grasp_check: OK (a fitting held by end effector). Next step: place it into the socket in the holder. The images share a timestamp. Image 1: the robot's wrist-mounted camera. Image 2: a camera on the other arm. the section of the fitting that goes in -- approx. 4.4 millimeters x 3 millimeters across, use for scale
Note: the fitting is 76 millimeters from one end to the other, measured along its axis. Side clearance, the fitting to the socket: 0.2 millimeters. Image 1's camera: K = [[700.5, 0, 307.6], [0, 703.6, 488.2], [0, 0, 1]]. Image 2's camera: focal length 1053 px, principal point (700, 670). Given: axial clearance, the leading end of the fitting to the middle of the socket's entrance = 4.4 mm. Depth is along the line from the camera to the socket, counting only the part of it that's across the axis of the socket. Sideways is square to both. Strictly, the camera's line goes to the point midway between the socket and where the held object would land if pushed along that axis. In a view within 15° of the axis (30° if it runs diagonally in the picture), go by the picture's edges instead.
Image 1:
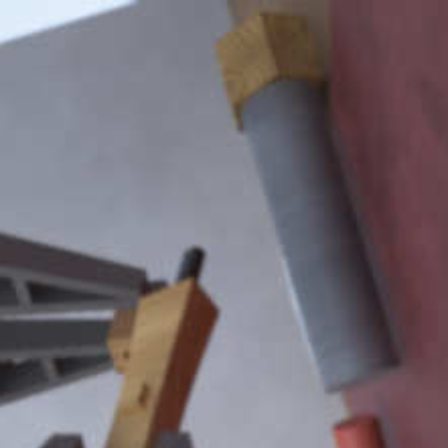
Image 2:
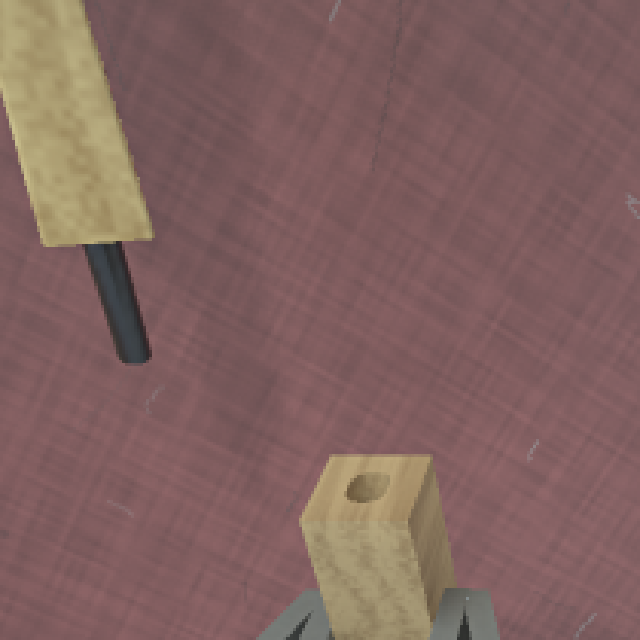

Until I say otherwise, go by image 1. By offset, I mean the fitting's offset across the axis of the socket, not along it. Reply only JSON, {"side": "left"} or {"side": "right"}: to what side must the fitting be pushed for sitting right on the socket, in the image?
{"side": "left"}
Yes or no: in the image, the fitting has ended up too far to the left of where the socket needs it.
No
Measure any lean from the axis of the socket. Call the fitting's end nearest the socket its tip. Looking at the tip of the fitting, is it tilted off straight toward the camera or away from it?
Toward
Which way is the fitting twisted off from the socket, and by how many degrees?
Counterclockwise, 26°
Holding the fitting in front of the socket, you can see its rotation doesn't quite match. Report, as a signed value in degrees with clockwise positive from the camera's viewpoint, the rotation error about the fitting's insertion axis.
-26 degrees
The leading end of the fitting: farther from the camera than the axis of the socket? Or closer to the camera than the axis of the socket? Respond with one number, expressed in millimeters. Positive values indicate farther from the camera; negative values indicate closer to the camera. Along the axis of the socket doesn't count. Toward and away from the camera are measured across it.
-28.9
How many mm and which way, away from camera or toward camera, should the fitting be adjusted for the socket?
28.9 mm away from the camera.
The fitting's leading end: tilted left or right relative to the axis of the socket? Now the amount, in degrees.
right, 4 deg
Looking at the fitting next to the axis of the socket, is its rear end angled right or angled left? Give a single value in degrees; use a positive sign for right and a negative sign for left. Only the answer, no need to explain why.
-4
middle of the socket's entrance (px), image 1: (135, 356)
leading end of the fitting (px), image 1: (194, 254)
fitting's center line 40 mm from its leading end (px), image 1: (147, 421)
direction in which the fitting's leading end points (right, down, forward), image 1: [0.09, -0.82, 0.57]
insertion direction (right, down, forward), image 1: [-0.04, -0.72, 0.69]
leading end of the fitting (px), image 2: (134, 351)
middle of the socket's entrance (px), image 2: (368, 486)
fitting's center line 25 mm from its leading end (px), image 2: (50, 66)
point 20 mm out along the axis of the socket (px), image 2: (309, 250)
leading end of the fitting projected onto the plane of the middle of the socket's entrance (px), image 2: (150, 394)
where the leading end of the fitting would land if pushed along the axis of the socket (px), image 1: (196, 242)
